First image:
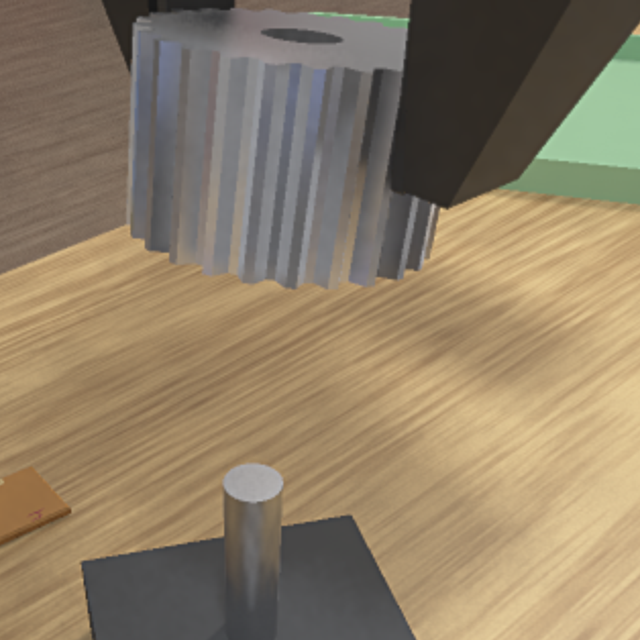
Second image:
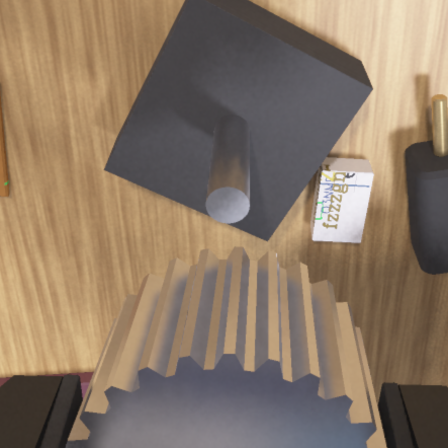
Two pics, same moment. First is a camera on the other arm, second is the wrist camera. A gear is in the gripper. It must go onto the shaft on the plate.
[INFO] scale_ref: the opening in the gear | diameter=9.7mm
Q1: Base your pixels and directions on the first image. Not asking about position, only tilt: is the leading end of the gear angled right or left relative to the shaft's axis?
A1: Left
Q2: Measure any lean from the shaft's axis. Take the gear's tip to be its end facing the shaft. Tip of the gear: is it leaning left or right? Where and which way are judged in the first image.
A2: Left.
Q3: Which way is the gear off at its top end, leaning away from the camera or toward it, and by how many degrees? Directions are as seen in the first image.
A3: Away from the camera, 7°
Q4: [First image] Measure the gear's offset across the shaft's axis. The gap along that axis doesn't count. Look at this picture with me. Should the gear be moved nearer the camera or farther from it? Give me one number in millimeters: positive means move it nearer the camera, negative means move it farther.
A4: -1.0 mm
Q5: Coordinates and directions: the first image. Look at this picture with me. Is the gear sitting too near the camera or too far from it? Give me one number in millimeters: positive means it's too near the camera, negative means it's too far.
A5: +1.0 mm
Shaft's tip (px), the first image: (253, 482)
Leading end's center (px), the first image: (278, 230)
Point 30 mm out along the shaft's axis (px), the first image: (255, 317)
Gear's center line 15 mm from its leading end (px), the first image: (292, 110)
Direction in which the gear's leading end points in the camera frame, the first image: [-0.08, 0.83, 0.55]
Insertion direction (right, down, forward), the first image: [0.03, 0.76, 0.65]
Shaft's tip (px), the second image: (227, 205)
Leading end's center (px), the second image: (236, 359)
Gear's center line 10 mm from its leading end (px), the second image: (232, 407)
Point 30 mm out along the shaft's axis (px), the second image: (221, 304)
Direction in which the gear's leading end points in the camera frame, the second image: [0.02, -0.34, 0.94]
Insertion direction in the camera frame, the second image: [-0.01, -0.48, 0.88]
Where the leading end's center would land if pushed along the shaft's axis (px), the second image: (240, 200)
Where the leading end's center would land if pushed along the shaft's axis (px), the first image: (271, 486)
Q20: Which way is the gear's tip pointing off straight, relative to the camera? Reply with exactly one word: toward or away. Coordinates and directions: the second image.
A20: away
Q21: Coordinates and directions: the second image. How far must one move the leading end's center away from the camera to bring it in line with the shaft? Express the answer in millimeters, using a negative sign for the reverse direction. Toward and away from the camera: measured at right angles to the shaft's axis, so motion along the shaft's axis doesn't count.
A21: +1.4
